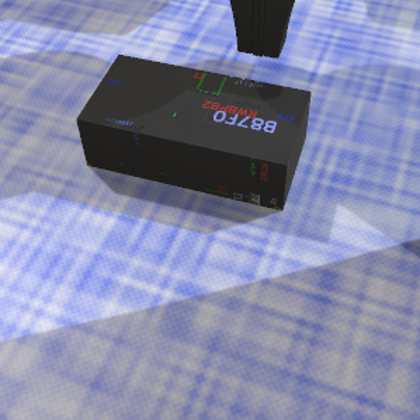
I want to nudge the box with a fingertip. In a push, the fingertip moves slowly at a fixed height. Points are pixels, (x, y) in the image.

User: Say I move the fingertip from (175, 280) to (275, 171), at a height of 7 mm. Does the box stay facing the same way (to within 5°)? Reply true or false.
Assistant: false
